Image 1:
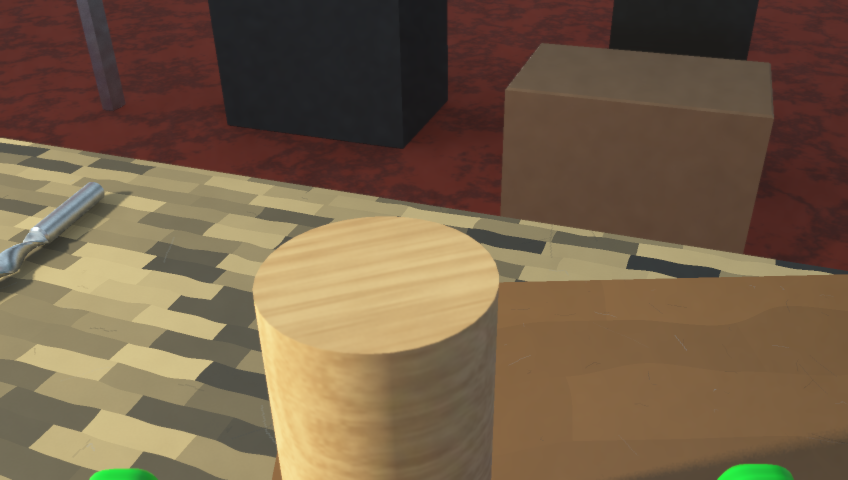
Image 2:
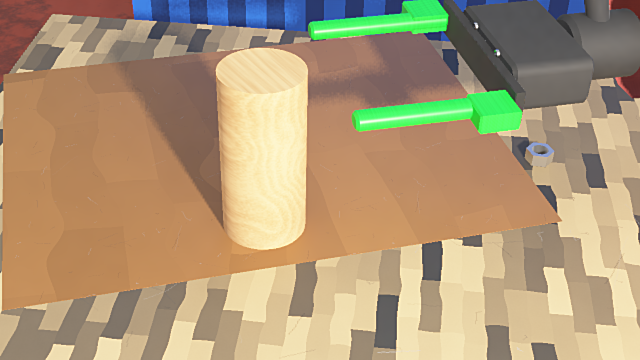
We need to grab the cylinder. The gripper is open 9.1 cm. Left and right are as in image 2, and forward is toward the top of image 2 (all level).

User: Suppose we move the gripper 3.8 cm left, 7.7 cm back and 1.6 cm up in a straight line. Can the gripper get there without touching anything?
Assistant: No.
